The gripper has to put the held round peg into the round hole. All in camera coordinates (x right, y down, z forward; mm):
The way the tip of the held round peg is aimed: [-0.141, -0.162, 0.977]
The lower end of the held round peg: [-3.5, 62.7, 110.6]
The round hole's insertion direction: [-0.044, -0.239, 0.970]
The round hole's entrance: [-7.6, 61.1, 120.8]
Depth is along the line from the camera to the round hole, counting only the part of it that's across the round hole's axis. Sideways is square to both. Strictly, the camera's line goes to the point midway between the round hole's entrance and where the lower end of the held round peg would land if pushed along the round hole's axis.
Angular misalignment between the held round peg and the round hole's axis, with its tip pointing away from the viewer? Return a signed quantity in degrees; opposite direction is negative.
4

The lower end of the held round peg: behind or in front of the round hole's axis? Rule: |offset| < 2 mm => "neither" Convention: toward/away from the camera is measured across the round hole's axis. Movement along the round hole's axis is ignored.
neither

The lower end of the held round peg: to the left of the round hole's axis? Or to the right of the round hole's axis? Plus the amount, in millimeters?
right, 3.6 mm

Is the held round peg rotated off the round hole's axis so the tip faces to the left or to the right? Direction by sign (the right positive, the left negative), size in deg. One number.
-6
